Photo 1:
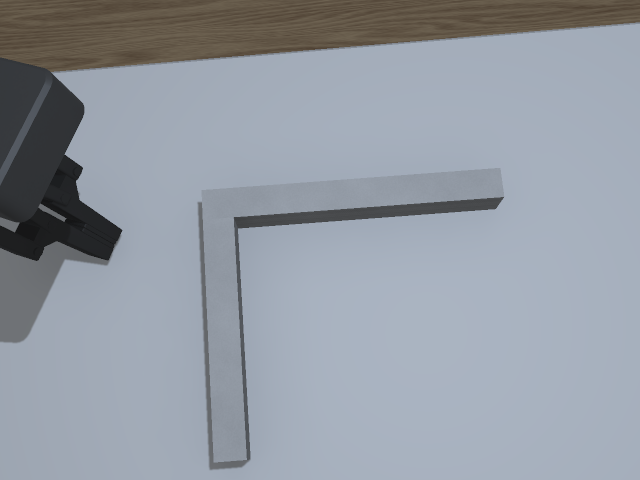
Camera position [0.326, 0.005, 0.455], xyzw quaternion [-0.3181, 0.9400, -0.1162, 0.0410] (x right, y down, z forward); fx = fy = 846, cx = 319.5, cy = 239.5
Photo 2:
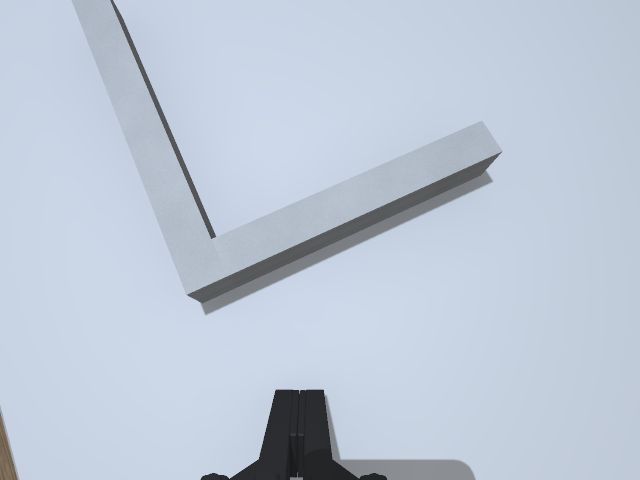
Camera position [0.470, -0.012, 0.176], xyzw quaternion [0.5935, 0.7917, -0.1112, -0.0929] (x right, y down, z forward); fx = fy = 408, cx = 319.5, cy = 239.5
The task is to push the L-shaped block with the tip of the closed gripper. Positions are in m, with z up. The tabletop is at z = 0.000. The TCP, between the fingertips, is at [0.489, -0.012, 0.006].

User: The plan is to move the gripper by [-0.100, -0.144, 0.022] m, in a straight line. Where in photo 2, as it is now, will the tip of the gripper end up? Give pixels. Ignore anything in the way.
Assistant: [43, 72]

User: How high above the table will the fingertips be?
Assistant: 0.028 m

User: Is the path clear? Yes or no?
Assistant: No
